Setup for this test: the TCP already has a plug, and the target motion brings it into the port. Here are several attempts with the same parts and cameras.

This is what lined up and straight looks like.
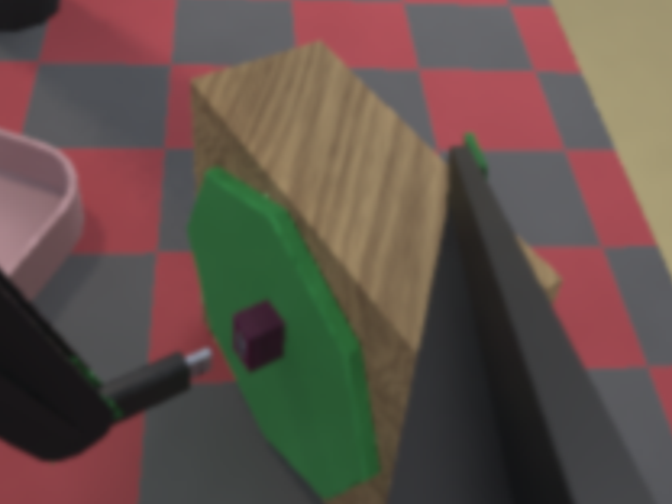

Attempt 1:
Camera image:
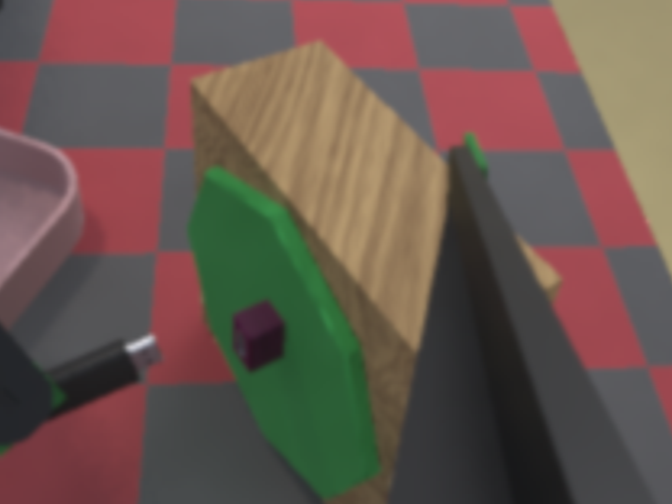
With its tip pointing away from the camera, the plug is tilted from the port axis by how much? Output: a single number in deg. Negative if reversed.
-13.6
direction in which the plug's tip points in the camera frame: [0.89, -0.38, 0.25]
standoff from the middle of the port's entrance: 20 mm

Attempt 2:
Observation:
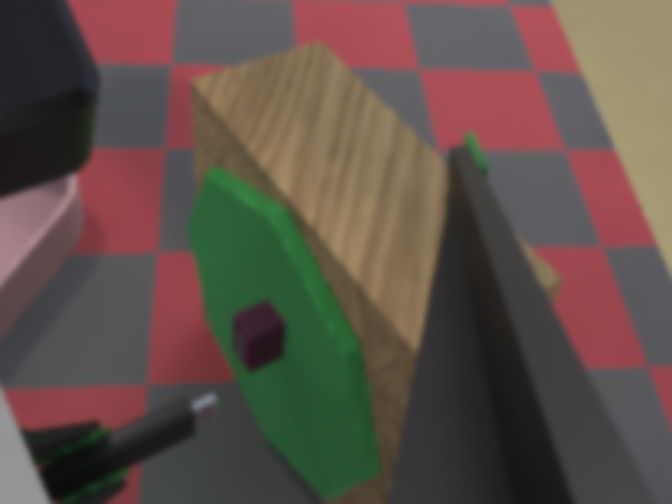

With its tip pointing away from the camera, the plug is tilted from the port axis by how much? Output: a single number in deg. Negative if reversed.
0.0

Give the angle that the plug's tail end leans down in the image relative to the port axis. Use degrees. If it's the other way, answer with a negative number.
0.0
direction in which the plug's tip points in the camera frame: [0.82, -0.34, 0.47]
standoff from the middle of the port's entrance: 13 mm

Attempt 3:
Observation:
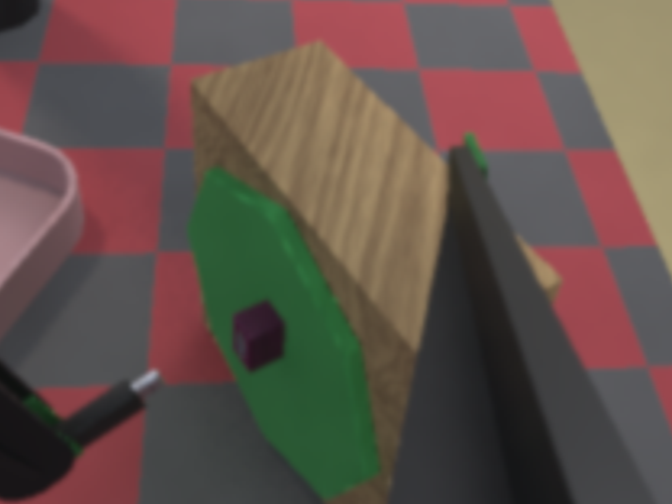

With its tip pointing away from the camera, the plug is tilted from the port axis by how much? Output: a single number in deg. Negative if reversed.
-13.7

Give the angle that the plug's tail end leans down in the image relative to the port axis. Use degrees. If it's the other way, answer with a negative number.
9.3
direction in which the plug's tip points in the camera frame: [0.81, -0.53, 0.25]
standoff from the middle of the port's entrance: 21 mm

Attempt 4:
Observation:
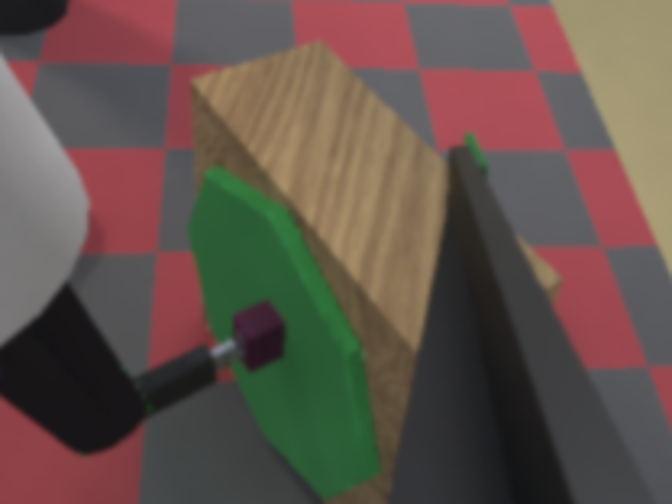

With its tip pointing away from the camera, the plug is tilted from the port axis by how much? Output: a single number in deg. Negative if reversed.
-3.4

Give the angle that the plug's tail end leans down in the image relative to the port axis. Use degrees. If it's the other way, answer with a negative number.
1.9
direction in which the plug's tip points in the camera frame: [0.82, -0.38, 0.42]
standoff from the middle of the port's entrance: 2 mm

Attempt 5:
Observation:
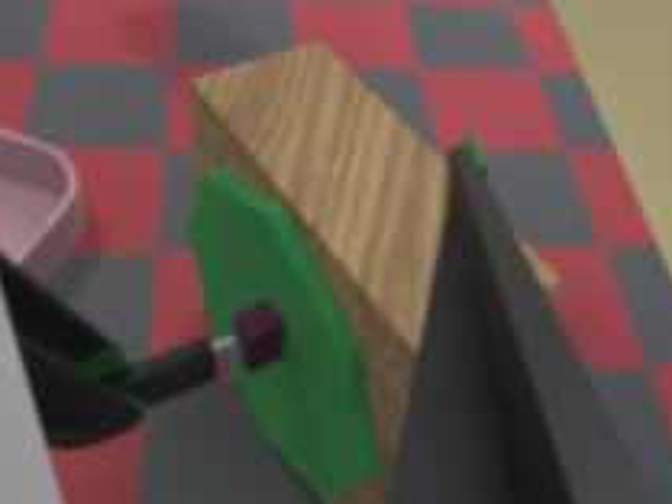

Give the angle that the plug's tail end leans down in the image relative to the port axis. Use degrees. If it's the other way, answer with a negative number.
-2.5
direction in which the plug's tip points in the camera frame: [0.83, -0.30, 0.47]
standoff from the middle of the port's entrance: 2 mm

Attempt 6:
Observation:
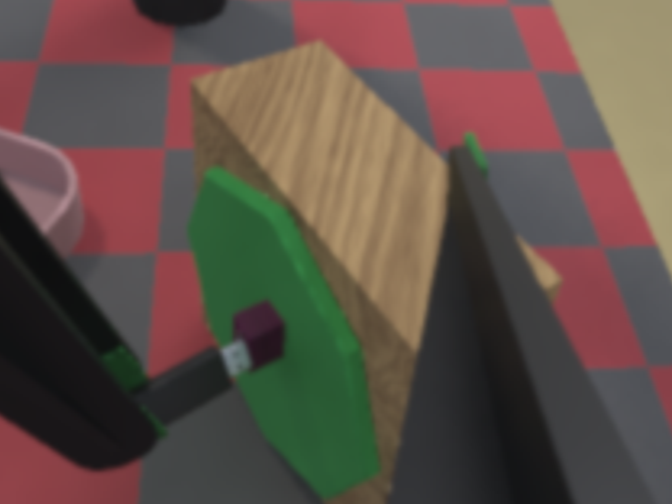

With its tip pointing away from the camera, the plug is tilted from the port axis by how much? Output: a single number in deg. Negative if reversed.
1.7

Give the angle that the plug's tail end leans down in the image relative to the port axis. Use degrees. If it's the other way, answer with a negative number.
4.0
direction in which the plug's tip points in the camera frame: [0.77, -0.39, 0.50]
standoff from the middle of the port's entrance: 0 mm
